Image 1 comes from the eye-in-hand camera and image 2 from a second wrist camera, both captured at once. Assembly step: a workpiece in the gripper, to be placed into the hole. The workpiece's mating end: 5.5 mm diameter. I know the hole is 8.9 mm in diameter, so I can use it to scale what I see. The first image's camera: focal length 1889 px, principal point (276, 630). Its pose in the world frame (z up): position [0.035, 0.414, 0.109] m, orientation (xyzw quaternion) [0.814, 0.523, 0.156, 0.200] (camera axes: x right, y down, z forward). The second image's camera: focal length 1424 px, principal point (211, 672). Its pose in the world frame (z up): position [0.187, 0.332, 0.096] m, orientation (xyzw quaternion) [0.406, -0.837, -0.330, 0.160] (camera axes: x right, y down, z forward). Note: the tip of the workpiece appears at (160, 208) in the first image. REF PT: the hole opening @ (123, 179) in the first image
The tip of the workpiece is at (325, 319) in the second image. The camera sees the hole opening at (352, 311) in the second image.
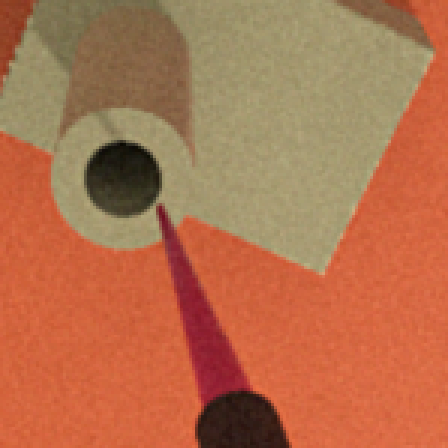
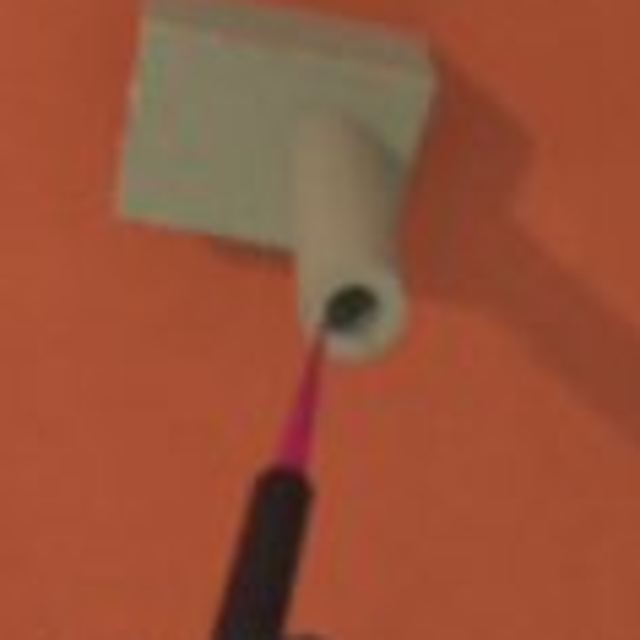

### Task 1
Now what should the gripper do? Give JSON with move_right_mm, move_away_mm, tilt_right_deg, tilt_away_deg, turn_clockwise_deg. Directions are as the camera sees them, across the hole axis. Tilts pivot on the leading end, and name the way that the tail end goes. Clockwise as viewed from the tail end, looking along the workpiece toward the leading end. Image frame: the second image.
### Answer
{"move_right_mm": 4.3, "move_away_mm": 1.8, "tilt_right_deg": 9, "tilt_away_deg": 6, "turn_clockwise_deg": 0}
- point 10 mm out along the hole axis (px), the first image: (121, 205)
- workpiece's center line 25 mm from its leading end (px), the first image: (194, 305)
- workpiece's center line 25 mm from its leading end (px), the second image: (306, 396)
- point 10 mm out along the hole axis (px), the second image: (357, 344)
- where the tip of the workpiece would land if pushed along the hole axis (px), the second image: (323, 305)
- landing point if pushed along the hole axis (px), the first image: (160, 197)
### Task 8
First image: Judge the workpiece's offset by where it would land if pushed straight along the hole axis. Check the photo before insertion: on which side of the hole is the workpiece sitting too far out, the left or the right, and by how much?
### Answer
The right, 4.4 mm
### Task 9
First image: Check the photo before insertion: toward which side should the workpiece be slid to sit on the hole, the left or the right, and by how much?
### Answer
The left, 4.4 mm
